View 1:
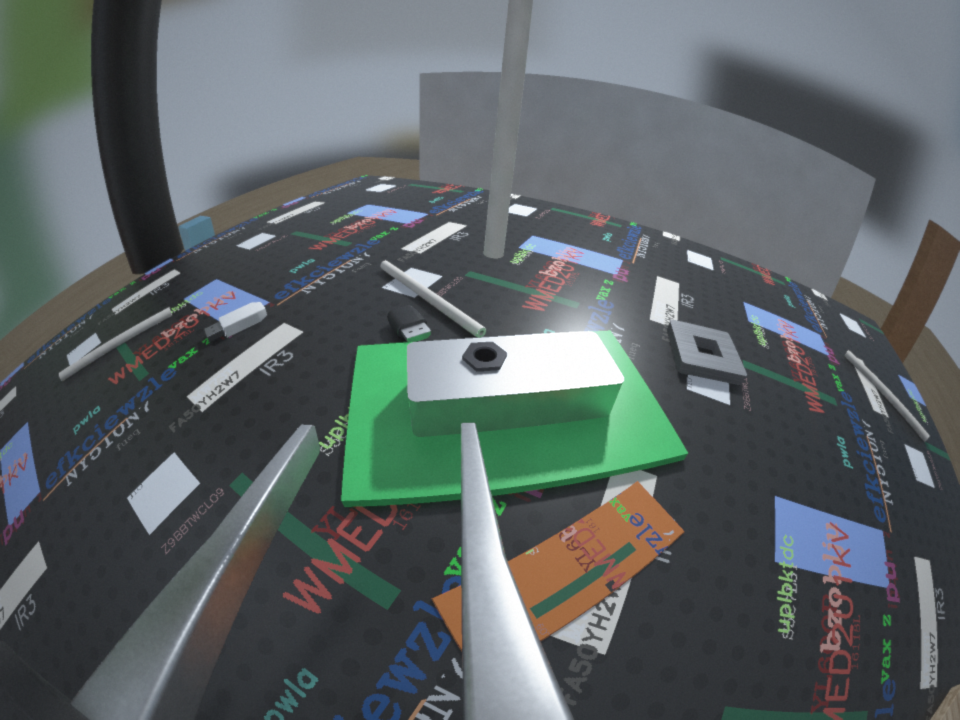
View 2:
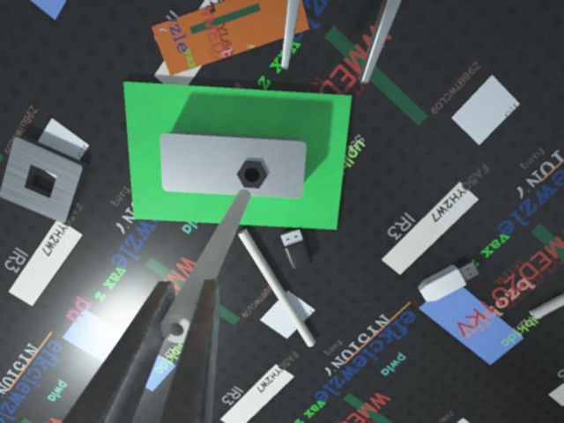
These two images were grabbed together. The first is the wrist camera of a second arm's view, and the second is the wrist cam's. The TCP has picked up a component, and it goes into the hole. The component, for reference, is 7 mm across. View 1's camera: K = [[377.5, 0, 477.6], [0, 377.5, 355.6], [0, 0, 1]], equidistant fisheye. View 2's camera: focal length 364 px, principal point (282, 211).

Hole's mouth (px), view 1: (485, 354)
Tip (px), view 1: (493, 254)
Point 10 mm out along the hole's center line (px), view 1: (486, 334)
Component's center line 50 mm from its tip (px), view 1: (509, 109)
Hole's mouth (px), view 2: (252, 175)
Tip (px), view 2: (243, 195)
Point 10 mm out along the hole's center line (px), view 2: (250, 178)
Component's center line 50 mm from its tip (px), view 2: (226, 230)
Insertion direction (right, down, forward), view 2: [0.00, -0.32, 0.95]
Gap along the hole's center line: 45 mm
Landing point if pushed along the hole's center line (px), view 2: (250, 175)
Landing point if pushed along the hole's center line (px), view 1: (486, 353)
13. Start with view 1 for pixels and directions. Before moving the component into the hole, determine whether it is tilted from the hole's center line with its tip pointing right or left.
Left
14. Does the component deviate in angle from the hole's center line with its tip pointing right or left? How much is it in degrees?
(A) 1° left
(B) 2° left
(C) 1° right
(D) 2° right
B
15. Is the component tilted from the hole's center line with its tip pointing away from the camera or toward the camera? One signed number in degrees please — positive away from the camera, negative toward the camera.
+1
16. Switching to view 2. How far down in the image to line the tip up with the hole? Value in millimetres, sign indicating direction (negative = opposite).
0
